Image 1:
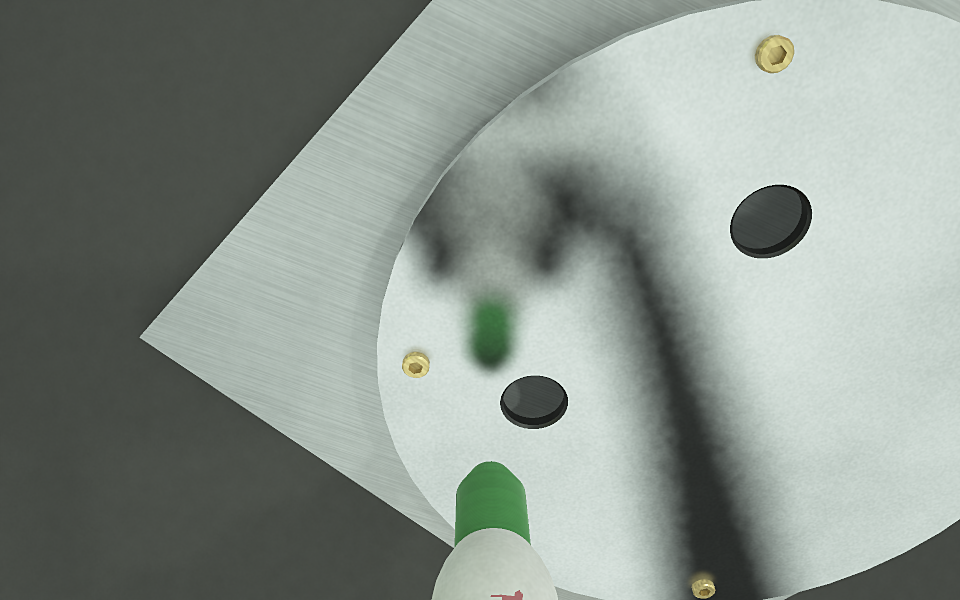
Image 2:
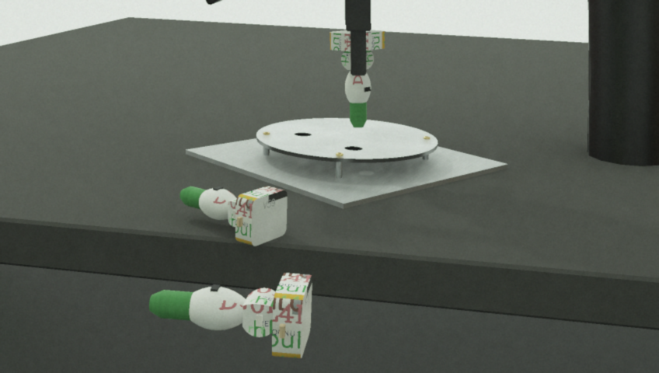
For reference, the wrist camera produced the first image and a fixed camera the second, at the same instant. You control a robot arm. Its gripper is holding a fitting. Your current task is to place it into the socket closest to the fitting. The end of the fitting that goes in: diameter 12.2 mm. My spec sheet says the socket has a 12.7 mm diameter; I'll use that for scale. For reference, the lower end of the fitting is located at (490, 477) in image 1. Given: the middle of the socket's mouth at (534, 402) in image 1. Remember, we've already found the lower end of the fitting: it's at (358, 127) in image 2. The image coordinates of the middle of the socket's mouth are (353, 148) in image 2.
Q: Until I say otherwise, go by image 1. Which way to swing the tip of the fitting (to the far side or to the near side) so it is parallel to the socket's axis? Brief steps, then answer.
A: Tip at (490, 477)
20 mm back along its center line: (493, 565)
If it were straight, that would be at (490, 571)
The difference has a component of 4.9 px to the near side
At about 4.31 px/mm, that's 4.9 / 4.31 = 1.1 mm
Its tail end leans asin(1.1 / 20) = 3° that way, so its tip points to the far side
Answer: near side
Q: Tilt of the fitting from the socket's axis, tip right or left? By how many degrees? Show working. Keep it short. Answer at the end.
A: Tip at (490, 477)
20 mm back along its center line: (493, 565)
If it were straight, that would be at (490, 571)
The difference has a component of 3.4 px right
At about 6.46 px/mm, that's 3.4 / 6.46 = 0.5 mm
Its tail end leans asin(0.5 / 20) = 1° that way, so its tip points left
Answer: 1 degree left
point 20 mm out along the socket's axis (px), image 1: (540, 474)
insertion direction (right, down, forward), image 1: [0.01, -0.50, 0.87]
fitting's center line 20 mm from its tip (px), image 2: (358, 99)
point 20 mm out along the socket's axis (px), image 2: (354, 121)
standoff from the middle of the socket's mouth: 18.0 mm
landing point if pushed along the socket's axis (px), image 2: (357, 151)
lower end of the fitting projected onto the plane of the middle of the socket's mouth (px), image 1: (490, 413)
